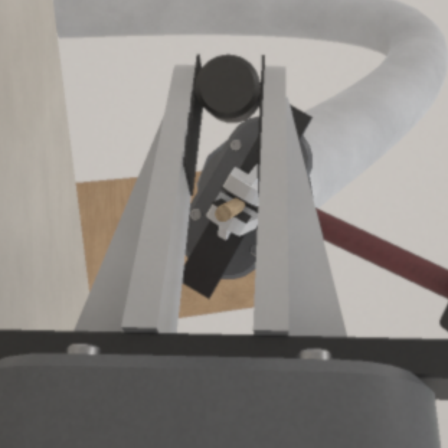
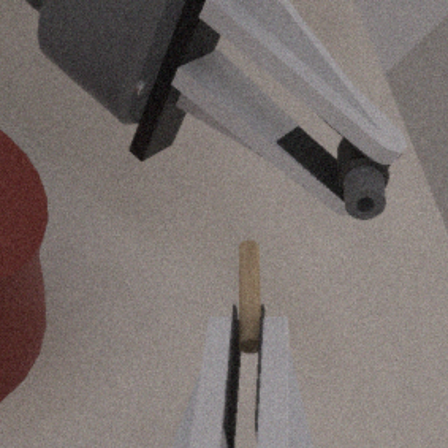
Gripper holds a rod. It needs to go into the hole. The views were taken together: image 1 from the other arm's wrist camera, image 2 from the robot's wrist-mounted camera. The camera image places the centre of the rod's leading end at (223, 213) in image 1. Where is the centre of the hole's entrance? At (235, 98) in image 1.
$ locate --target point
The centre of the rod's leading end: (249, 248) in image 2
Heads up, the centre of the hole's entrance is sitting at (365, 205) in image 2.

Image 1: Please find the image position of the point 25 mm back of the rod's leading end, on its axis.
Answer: (235, 206)
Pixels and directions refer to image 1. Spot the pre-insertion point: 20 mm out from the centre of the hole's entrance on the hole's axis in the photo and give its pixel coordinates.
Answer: (241, 107)
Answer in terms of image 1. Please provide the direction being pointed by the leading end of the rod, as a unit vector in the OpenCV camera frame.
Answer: [-0.08, -0.08, -0.99]
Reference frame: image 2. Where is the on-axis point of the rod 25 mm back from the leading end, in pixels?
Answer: (250, 329)
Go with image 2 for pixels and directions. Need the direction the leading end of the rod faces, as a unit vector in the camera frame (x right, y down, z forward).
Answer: [-0.05, -0.79, 0.61]
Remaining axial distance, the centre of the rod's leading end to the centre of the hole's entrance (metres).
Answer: 0.0260 m
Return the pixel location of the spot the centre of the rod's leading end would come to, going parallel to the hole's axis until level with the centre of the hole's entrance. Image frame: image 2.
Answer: (254, 174)
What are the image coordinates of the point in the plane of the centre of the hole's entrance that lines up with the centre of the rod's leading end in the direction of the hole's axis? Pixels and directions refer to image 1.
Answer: (212, 221)
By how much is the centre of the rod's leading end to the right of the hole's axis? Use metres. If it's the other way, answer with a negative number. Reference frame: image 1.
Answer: -0.0054
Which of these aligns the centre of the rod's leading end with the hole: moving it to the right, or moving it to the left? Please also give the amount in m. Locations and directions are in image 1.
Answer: Right, 0.0054 m
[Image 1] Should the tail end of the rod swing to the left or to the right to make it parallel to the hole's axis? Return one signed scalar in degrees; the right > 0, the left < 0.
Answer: -4.0
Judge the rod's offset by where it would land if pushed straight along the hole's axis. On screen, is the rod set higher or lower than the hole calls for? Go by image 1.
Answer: lower
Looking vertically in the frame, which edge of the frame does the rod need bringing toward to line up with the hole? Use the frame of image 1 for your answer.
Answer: The top edge
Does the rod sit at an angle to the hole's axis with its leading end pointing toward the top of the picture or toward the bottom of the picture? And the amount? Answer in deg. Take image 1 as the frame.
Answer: Down, 1.7 deg
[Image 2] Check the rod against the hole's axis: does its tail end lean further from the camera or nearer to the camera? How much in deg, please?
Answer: Nearer, 2.6 deg
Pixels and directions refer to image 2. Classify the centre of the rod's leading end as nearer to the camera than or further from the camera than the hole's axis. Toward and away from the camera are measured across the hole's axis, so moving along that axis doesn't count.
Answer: Nearer
